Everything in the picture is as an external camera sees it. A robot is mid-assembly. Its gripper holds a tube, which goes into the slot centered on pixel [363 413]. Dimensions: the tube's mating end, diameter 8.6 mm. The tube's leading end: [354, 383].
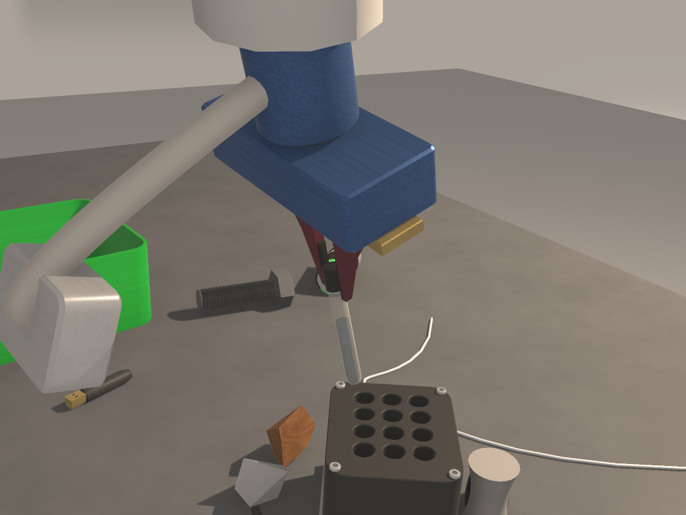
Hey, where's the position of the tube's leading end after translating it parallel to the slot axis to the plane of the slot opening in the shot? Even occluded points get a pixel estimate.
[352, 419]
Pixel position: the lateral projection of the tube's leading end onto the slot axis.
[366, 377]
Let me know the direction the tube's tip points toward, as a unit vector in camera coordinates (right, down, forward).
[0.17, 0.89, 0.43]
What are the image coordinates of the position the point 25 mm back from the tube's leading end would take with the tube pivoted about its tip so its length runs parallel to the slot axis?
[357, 343]
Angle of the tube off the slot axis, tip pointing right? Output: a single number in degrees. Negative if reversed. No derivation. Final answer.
12.3
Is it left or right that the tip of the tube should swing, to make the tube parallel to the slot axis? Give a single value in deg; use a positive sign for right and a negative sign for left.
-12.3
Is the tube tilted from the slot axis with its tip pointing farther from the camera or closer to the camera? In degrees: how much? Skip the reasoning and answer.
3.3° farther
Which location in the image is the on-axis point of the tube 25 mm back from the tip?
[347, 344]
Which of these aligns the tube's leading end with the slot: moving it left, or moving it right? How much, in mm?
6.2 mm right
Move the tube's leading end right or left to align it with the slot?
right
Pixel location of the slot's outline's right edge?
[374, 414]
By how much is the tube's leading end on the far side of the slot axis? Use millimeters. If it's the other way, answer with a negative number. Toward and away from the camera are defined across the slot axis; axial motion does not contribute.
-6.4
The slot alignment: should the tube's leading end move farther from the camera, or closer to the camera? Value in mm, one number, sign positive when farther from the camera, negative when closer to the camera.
6.4
